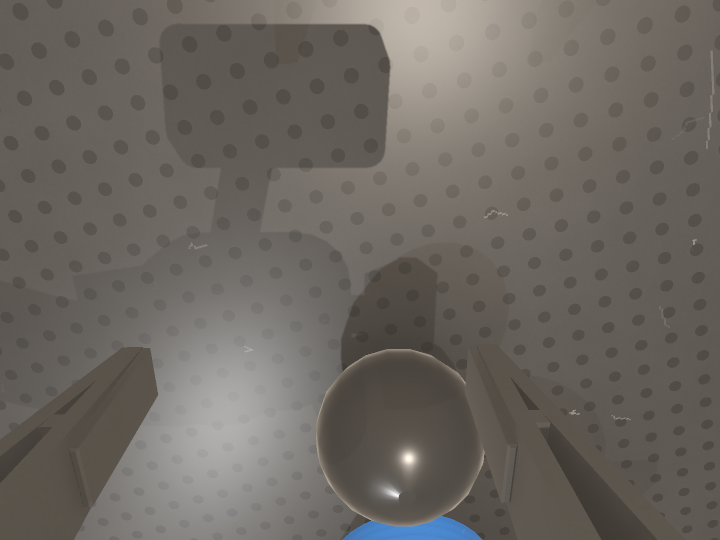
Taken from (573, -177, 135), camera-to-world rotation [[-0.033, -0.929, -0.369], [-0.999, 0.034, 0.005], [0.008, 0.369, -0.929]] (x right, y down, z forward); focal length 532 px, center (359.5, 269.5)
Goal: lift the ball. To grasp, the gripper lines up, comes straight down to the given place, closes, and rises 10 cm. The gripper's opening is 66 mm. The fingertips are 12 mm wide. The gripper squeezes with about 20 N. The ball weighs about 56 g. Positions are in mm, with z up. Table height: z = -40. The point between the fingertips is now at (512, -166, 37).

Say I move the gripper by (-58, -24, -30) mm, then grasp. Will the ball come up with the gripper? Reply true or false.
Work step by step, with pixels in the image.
Open fingertips: (301, 477) and (517, 475)
Their height above the table: 47 mm
Way in: clear.
The fingers overlap it by 9 mm from their tips.
They meet a corner or a slope.
That's too steep for friction to hold.
Answer: false

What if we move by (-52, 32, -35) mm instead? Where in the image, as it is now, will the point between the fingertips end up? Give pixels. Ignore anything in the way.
(226, 457)

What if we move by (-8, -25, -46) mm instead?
(409, 308)

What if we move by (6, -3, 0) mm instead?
(323, 344)

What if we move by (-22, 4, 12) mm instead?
(294, 492)

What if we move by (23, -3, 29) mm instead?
(305, 339)
